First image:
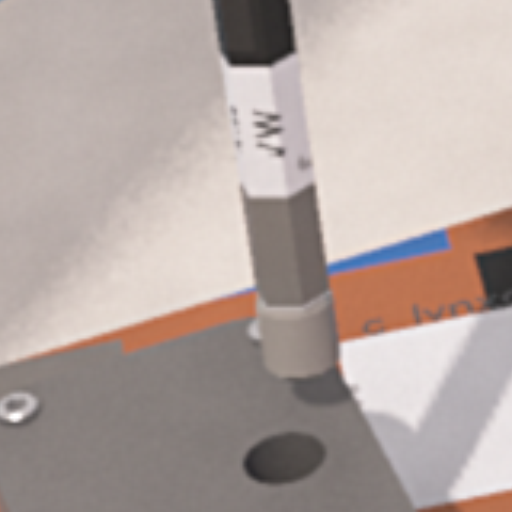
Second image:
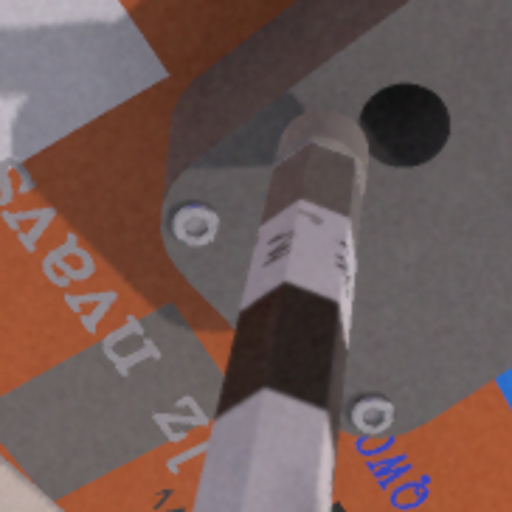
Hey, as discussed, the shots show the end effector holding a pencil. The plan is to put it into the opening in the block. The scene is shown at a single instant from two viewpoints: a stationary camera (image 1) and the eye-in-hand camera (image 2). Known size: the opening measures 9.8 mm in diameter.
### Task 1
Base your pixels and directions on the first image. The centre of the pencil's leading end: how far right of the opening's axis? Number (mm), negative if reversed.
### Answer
4.5

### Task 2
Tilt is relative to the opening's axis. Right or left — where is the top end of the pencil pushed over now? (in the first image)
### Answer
It is pushed over to the right.

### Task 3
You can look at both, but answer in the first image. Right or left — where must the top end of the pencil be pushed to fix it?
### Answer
It must be pushed to the left.

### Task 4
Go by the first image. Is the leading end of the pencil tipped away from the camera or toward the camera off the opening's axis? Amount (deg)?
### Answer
Toward, 5.7°

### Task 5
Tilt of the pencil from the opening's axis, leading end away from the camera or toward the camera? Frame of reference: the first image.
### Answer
Toward

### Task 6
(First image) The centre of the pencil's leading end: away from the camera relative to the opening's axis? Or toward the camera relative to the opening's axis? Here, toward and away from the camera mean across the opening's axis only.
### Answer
Away

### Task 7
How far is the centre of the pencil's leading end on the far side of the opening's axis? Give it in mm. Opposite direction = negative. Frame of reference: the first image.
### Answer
7.7
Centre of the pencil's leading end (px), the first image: [303, 365]
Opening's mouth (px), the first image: [284, 458]
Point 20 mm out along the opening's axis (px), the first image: [254, 319]
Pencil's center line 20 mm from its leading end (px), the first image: [282, 214]
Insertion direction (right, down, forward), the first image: [0.15, 0.79, 0.60]
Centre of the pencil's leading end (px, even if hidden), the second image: [324, 147]
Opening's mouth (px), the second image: [404, 125]
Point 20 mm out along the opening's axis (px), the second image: [426, 197]
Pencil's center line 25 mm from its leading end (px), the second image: [307, 248]
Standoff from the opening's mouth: 6.9 mm
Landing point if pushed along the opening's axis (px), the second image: [320, 124]
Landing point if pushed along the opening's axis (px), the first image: [313, 412]

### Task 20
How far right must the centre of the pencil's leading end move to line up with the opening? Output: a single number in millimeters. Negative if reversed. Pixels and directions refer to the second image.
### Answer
8.6
